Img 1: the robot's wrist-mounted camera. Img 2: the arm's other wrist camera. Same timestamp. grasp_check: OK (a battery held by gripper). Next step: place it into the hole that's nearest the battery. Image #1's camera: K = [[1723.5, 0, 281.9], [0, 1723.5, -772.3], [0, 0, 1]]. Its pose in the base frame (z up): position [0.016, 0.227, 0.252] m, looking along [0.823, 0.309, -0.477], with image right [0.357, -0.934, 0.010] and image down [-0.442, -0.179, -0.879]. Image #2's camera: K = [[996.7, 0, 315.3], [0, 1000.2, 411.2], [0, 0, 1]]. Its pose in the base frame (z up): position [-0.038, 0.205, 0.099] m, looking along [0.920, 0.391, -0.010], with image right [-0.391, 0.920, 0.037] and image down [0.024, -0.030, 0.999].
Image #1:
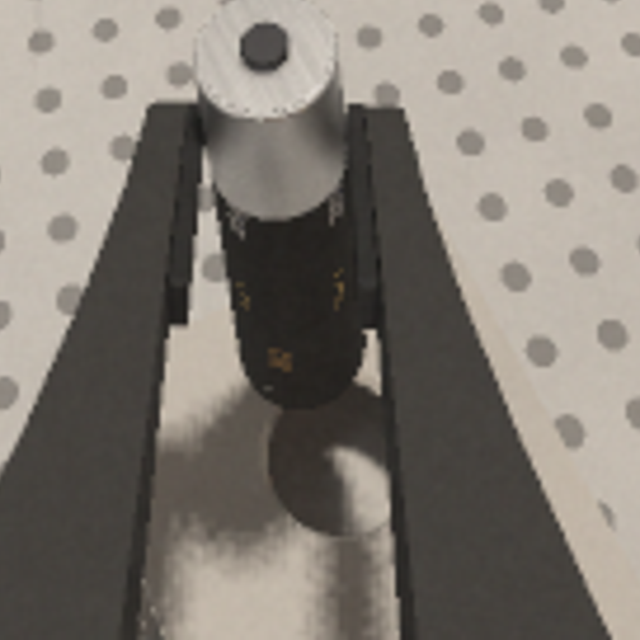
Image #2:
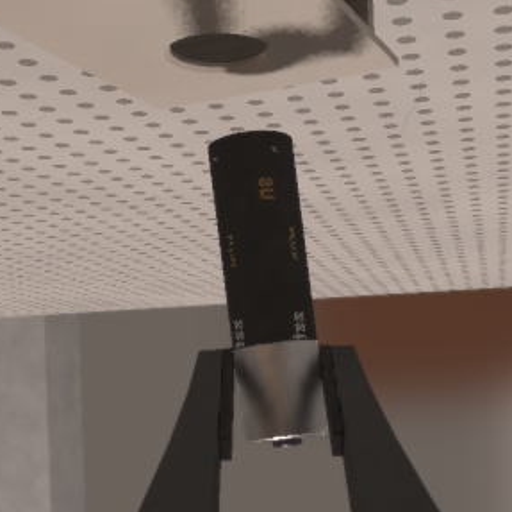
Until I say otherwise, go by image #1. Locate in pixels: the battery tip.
(302, 342)
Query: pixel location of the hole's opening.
(339, 451)
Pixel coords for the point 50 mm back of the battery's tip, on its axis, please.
(265, 51)
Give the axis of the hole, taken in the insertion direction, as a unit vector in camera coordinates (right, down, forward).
[-0.01, 0.88, 0.48]
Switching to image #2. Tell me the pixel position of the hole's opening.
(219, 54)
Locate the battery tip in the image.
(249, 142)
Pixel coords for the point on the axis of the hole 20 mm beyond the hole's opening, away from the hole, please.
(223, 176)
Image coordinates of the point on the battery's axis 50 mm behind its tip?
(286, 438)
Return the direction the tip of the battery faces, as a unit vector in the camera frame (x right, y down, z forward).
[-0.12, -0.99, 0.01]
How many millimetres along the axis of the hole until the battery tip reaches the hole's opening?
13.2 mm
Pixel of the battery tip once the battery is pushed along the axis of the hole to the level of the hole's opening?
(246, 63)
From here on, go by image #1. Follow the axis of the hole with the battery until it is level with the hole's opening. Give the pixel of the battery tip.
(300, 408)
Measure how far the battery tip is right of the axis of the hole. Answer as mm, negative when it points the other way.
-4.6
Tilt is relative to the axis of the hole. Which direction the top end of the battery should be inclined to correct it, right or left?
It should be inclined to the right.
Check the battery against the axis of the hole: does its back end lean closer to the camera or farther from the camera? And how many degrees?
0 deg
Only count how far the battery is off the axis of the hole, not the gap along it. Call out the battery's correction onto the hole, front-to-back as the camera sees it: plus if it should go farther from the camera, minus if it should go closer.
-4.2 mm
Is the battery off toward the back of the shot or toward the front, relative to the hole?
Toward the back
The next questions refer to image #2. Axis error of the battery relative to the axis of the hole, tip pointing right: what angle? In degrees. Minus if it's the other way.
-5
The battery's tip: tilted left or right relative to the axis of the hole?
left
